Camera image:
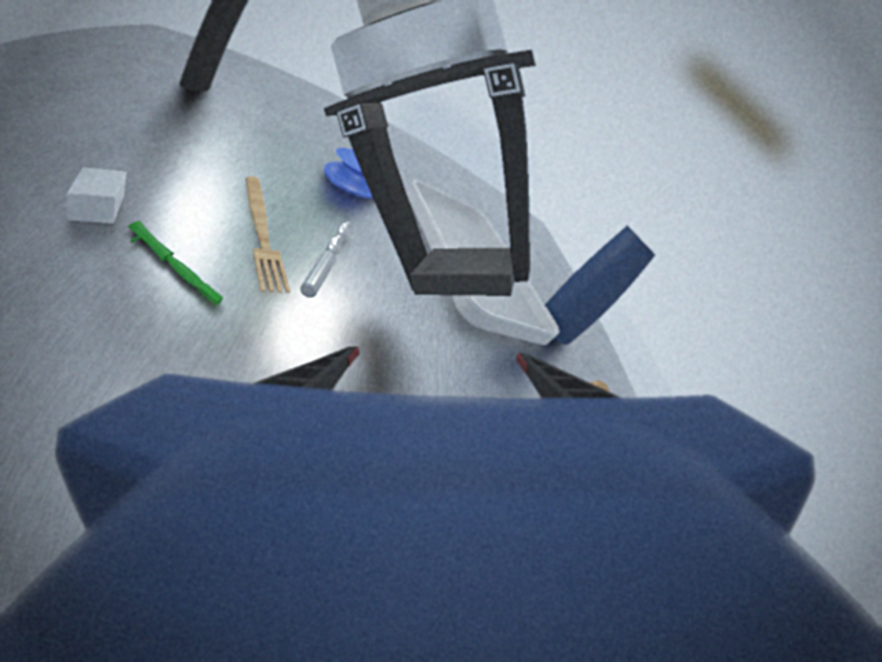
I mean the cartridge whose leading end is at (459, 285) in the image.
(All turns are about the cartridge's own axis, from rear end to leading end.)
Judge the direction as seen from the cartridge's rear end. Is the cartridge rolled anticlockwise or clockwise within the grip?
anticlockwise

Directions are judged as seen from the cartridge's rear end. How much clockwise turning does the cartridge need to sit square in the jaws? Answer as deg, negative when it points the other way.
6
